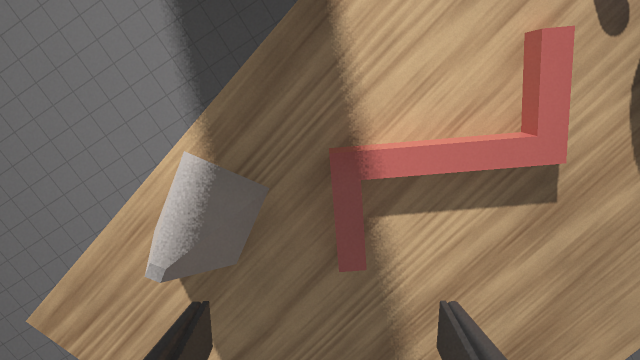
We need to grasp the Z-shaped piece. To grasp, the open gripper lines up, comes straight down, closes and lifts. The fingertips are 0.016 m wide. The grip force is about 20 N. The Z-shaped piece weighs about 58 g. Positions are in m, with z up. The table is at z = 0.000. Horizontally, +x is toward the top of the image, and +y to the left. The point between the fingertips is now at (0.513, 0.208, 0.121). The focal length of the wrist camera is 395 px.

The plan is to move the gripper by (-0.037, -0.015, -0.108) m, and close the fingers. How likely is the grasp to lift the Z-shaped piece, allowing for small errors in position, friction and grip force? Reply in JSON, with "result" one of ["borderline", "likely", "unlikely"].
{"result": "likely"}
